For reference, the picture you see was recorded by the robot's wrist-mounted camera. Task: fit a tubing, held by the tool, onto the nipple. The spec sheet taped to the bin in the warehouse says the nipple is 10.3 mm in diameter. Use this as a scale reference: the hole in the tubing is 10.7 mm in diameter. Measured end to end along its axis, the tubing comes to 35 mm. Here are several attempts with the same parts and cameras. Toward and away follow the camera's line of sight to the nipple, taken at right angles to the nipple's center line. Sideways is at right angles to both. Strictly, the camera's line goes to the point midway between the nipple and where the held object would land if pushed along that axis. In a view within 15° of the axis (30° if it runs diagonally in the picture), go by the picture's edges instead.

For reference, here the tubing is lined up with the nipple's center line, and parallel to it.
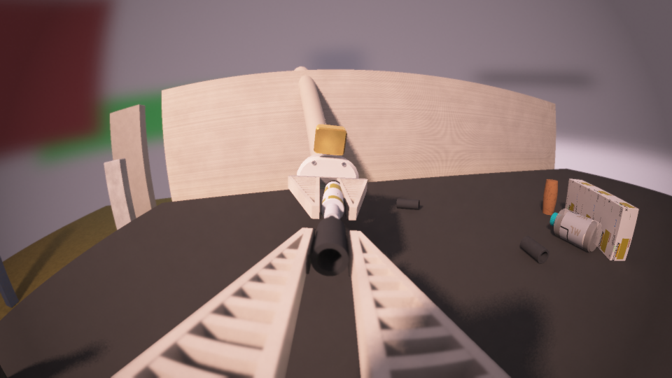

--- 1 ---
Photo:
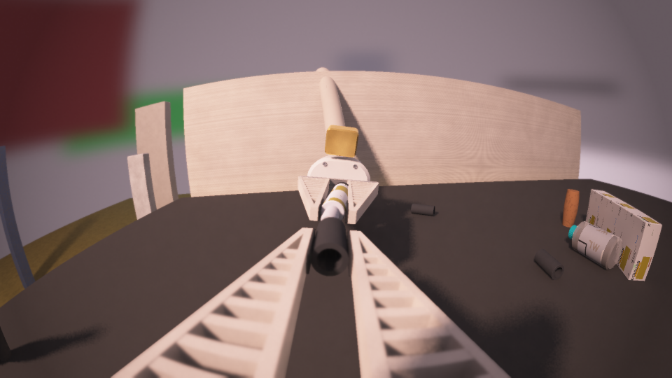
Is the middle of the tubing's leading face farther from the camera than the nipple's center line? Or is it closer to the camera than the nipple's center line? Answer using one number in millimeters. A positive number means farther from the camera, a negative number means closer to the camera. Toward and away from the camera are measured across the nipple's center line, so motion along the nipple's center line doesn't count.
-1.4

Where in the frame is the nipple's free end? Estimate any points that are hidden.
[328, 222]

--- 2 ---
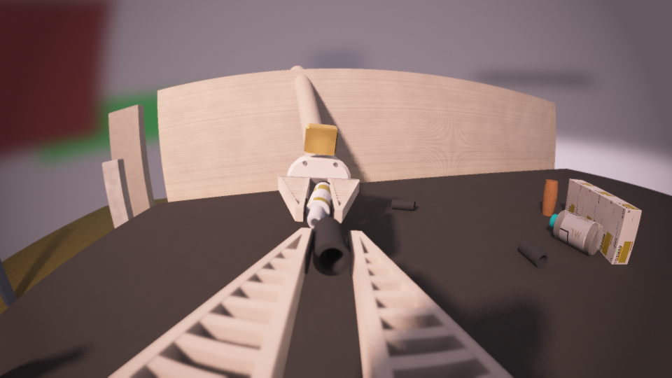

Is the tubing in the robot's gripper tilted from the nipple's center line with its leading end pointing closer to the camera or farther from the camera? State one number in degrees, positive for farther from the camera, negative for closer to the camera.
1.1

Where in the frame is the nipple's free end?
[314, 222]

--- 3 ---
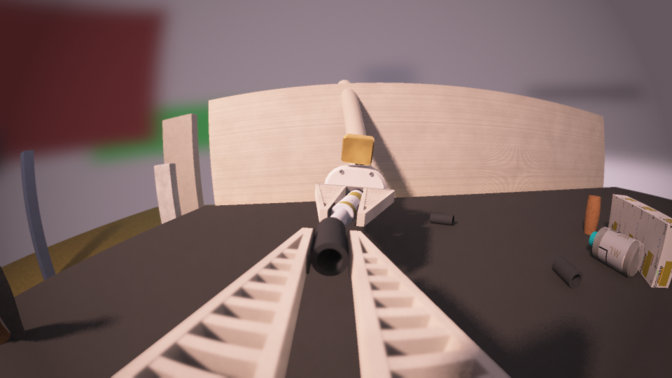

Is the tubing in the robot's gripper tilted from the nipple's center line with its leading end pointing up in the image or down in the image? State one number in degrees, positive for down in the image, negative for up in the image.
-3.7

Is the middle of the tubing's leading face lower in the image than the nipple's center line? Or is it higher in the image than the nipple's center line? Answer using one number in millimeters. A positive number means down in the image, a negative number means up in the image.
-0.7

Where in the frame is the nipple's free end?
[335, 223]

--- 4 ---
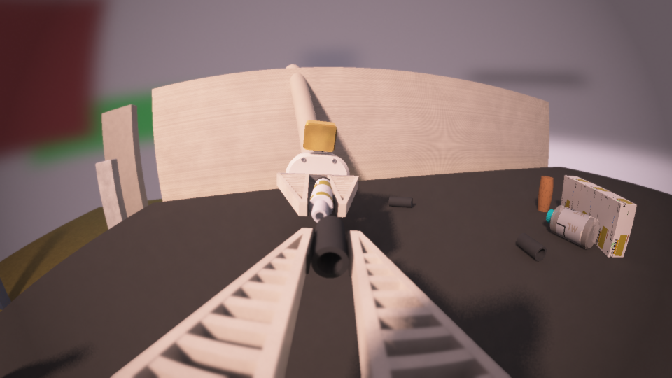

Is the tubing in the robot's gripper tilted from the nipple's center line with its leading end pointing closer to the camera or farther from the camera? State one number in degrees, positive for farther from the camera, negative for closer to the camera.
-4.1

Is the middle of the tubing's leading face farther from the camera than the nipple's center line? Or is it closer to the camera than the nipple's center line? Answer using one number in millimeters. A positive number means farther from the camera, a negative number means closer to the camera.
2.9

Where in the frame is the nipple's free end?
[319, 216]

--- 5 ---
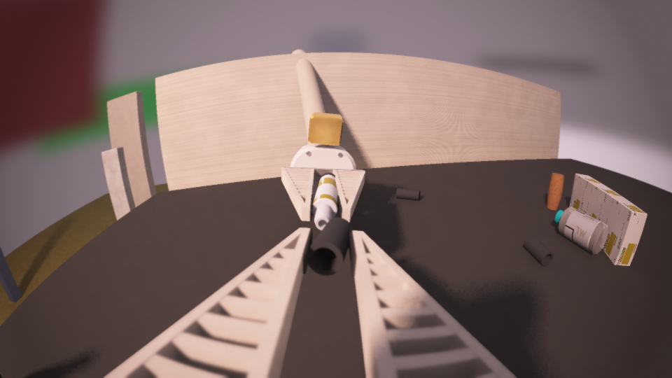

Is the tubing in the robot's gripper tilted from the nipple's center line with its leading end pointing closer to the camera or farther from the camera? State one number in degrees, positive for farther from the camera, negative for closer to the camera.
4.3

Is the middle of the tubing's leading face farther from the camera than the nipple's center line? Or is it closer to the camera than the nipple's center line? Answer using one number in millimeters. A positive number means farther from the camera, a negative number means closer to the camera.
0.7

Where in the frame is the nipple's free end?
[322, 223]
